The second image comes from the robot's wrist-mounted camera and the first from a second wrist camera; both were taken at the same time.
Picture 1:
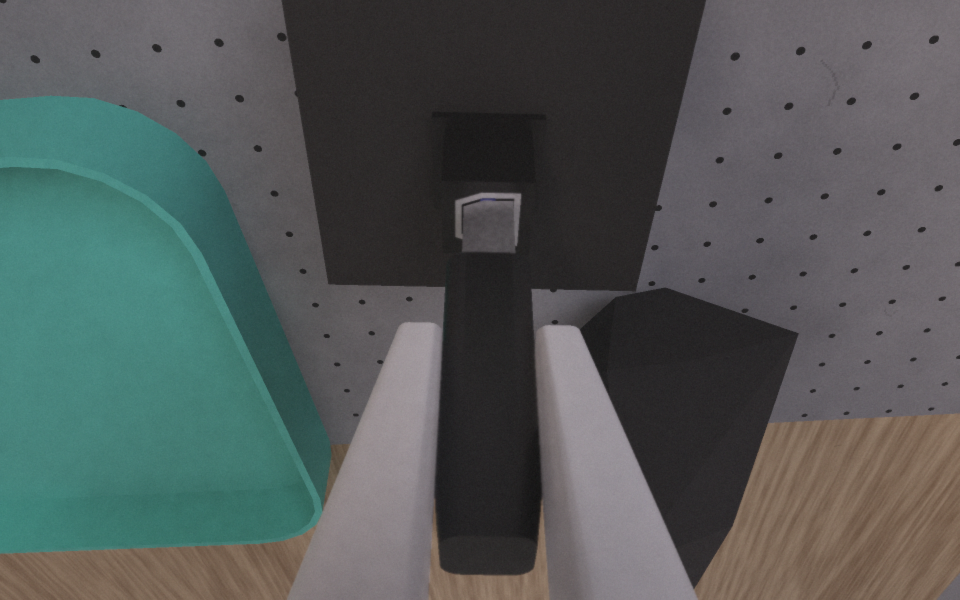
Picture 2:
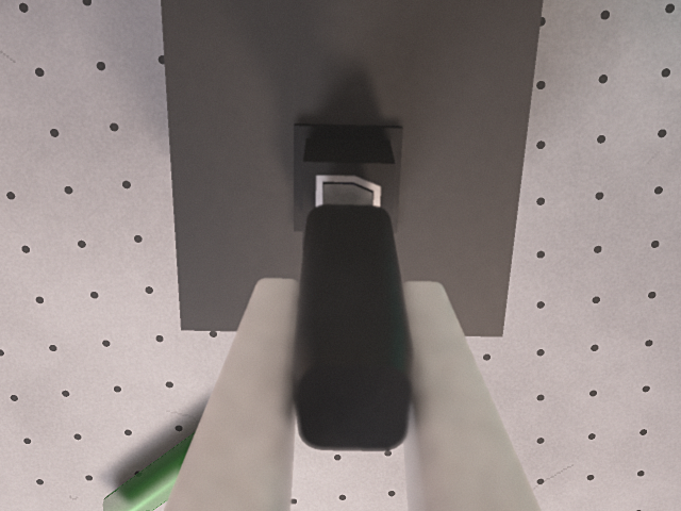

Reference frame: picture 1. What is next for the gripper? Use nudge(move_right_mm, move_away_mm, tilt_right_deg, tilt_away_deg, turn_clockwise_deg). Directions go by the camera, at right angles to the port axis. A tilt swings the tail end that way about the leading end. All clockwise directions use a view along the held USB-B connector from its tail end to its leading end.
nudge(-0.1, 0.1, 0, 0, 0)
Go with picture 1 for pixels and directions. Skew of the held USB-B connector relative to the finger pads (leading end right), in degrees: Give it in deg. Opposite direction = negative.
0.0
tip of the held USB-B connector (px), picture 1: (487, 220)
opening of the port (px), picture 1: (487, 219)
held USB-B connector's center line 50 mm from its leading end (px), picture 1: (487, 530)
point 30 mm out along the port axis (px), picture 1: (487, 378)
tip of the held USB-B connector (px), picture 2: (347, 209)
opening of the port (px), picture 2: (347, 208)
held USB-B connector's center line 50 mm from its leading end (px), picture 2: (353, 391)
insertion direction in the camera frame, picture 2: [0.00, -0.40, 0.92]
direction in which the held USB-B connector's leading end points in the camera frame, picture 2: [0.00, -0.39, 0.92]
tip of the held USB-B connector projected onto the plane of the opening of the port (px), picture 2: (347, 208)
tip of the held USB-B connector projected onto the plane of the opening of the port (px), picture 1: (487, 219)
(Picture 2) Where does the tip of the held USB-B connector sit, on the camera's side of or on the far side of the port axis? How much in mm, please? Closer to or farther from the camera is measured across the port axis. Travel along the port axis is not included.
0 mm
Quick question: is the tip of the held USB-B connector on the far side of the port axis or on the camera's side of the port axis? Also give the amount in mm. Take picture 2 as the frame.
0 mm
